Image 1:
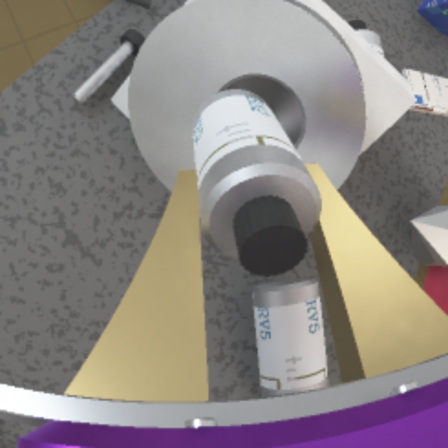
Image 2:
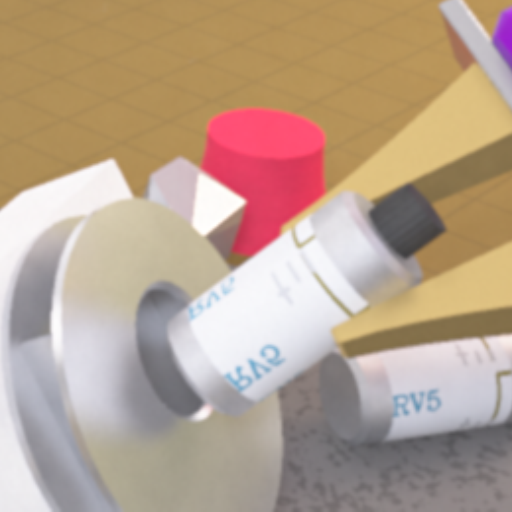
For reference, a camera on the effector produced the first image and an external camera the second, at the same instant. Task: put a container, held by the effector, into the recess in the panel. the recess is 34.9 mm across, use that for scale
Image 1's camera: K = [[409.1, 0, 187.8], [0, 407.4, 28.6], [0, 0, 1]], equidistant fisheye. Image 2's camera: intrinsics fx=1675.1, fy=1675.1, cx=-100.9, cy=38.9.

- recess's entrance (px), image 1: (257, 121)
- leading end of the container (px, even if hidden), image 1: (233, 125)
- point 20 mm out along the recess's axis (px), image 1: (243, 141)
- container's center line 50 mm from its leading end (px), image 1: (256, 196)
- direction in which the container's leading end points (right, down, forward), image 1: [-0.02, -0.15, 0.99]
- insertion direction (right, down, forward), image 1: [0.37, -0.14, 0.92]
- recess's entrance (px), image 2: (178, 350)
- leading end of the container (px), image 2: (199, 371)
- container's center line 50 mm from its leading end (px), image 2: (351, 261)
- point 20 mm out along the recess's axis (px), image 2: (241, 332)
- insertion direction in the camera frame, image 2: [-0.72, 0.34, 0.61]
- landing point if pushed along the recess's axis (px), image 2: (178, 376)
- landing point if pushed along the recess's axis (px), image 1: (237, 119)

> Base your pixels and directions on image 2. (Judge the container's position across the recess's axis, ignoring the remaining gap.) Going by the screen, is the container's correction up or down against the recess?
The correction is up on the screen.

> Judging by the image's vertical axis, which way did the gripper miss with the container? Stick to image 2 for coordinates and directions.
Down

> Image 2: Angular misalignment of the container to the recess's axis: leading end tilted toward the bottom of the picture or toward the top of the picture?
down

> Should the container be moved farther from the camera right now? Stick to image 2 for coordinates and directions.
Yes

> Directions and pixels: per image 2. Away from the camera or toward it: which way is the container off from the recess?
toward

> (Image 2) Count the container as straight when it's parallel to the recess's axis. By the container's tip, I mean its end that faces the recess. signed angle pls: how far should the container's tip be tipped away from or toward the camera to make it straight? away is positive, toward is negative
+13°

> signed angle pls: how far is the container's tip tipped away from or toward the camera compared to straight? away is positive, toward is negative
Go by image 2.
-13°
